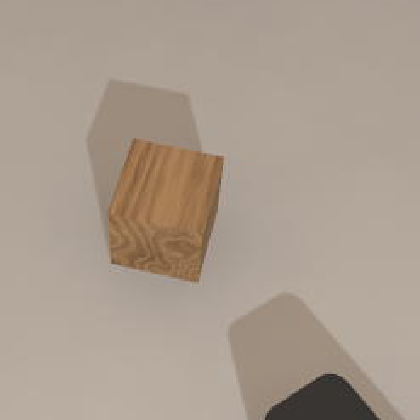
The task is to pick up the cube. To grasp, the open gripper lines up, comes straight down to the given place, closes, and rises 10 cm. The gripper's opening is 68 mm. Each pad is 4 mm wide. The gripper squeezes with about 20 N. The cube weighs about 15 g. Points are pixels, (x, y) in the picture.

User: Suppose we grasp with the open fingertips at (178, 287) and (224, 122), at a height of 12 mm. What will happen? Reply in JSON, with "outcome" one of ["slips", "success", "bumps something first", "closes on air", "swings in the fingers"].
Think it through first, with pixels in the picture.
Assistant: Way in: clear.
The fingers overlap it by 17 mm from their tips.
Width at the pads: 29 mm
Once gripped, the pads press on it head-on.
Weight: about 15 g
Center of mass: (165, 211), 10 mm horizontally from the middle of where it's gripped
The pads can hold that.
Answer: {"outcome": "success"}
